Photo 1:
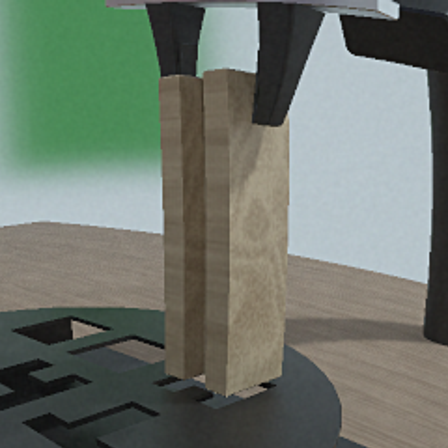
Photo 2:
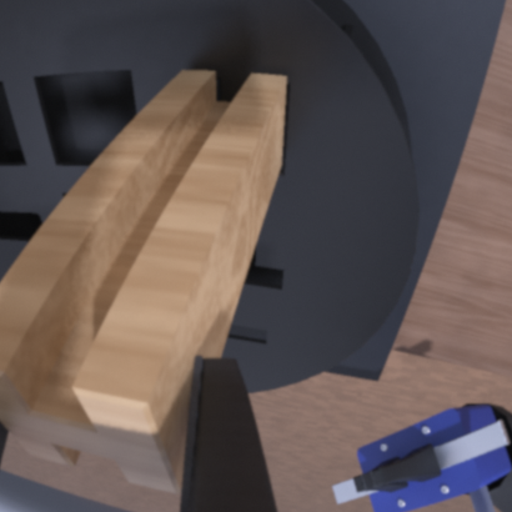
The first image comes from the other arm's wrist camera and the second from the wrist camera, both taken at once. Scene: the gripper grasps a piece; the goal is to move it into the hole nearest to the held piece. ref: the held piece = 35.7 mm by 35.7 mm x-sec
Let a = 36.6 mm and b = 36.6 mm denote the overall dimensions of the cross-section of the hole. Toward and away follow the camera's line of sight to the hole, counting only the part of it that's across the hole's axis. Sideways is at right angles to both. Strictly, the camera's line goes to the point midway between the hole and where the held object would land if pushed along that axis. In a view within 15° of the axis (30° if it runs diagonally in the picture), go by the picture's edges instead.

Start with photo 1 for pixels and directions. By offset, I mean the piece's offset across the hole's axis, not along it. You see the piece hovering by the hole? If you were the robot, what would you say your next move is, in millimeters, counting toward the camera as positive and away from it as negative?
+3 mm

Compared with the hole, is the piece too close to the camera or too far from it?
Too far

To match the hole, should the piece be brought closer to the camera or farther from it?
Closer

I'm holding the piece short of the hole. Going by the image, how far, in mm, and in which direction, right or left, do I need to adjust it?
4 mm, left

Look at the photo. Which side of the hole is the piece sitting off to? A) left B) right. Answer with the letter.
B
